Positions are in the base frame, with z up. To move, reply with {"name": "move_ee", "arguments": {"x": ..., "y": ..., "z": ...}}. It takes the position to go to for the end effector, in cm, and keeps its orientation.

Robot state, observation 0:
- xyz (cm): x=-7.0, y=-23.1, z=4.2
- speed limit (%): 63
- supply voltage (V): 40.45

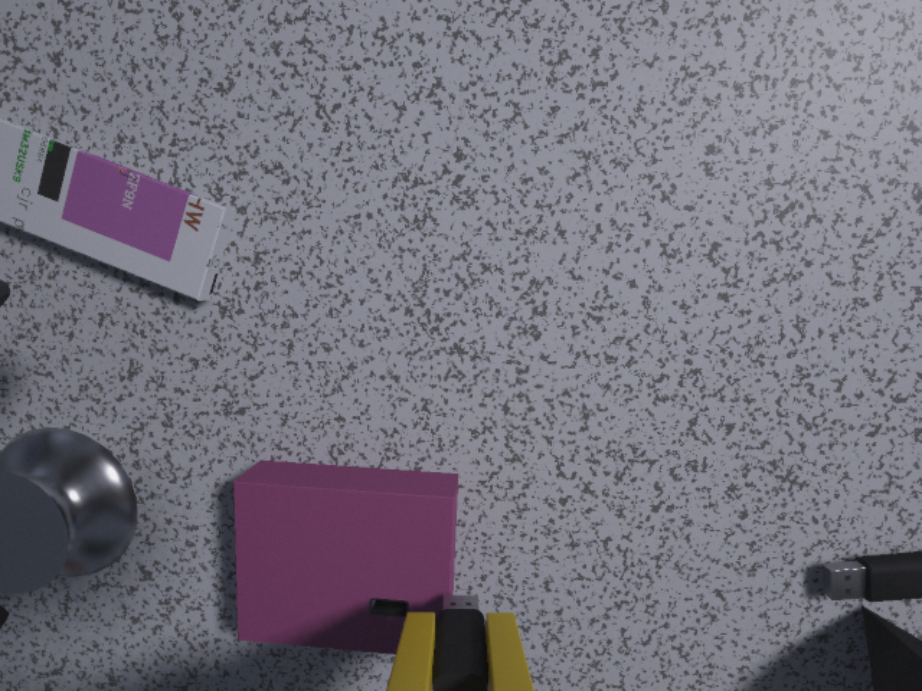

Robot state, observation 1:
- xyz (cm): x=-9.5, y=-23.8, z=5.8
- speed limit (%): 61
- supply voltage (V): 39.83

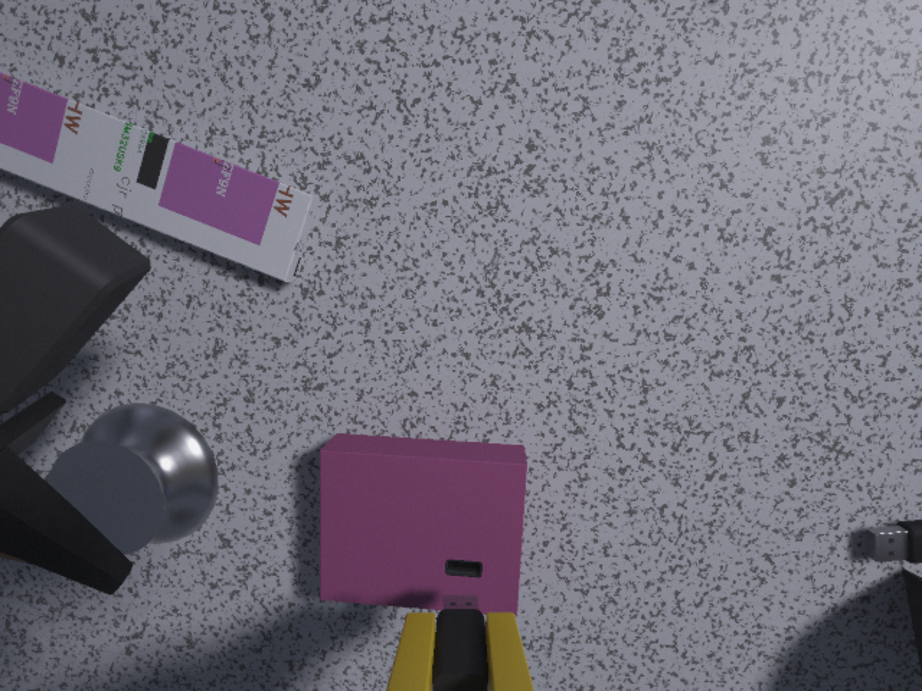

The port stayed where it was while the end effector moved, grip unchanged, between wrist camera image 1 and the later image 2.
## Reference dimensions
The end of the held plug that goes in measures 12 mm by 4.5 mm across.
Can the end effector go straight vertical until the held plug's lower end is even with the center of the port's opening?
{"name": "move_ee", "arguments": {"x": -9.5, "y": -23.8, "z": 4.1}}
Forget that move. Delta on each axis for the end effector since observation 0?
x=-2.5, y=-0.7, z=1.6
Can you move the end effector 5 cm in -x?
{"name": "move_ee", "arguments": {"x": -14.5, "y": -23.8, "z": 5.8}}
